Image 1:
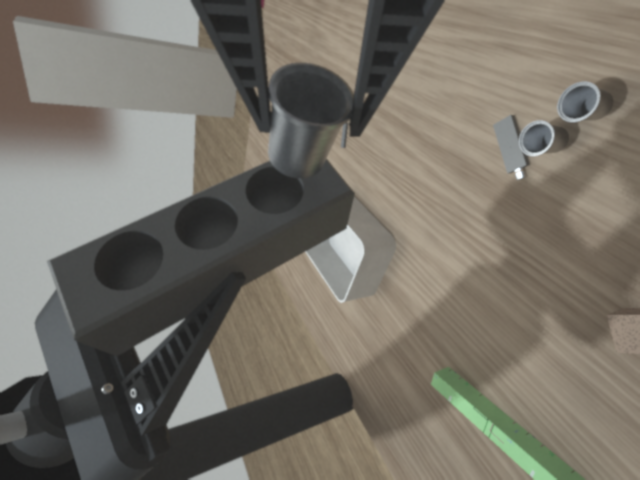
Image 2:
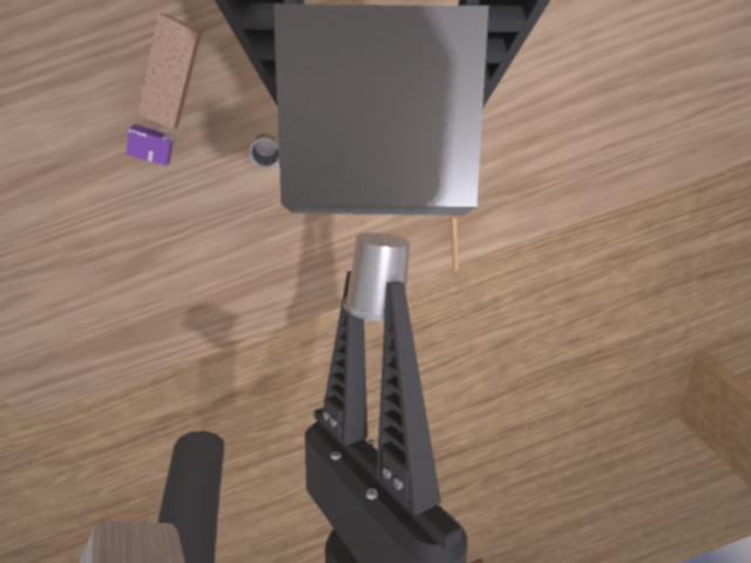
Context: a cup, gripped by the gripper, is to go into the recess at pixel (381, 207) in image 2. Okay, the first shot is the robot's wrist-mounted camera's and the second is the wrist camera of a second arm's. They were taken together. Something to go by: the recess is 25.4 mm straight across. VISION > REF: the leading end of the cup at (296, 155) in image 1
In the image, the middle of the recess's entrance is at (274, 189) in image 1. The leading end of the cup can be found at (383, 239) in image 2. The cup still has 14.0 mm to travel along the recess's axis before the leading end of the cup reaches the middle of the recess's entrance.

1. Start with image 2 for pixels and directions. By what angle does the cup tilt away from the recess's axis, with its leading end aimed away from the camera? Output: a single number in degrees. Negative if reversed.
-9.0

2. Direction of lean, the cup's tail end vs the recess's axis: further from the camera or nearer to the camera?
Further

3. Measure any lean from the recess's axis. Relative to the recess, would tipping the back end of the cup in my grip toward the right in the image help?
Yes

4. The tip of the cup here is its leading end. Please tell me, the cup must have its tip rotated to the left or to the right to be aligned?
To the left.

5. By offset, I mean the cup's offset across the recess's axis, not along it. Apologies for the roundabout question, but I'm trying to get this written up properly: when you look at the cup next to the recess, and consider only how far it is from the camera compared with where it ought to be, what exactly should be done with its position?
Move it closer to the camera
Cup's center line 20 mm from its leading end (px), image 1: (306, 119)
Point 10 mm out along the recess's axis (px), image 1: (273, 174)
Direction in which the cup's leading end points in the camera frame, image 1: [-0.24, 0.44, 0.86]
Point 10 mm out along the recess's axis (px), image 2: (381, 232)
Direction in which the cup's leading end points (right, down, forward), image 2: [0.11, -0.93, -0.35]
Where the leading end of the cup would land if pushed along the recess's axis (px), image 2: (383, 206)
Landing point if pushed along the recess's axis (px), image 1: (296, 176)
